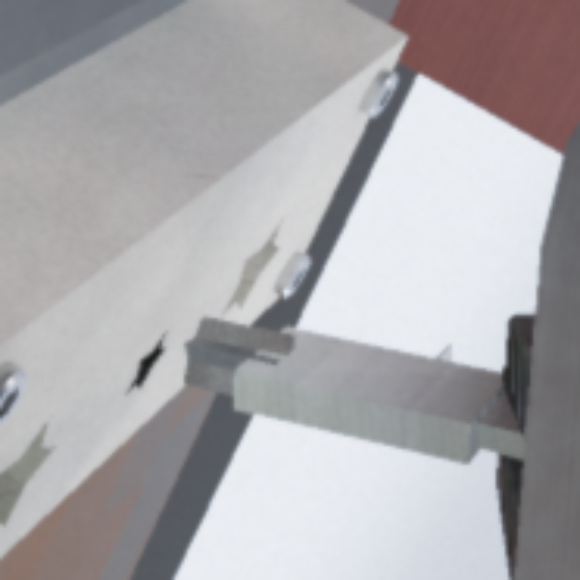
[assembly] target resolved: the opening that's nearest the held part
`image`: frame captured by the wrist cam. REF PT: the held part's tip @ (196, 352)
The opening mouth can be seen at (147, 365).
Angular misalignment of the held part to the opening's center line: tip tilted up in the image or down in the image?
Down
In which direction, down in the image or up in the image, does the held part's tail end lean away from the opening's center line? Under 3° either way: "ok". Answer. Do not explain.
Up
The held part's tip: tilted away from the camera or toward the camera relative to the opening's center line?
Away
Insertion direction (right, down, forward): [-0.83, -0.50, 0.25]
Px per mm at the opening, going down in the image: 9.9
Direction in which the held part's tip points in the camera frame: [-0.88, -0.16, 0.44]
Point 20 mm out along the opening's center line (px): (315, 472)
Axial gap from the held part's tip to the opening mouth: 3.3 mm
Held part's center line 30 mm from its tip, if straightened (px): (451, 514)
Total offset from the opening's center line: 4.0 mm
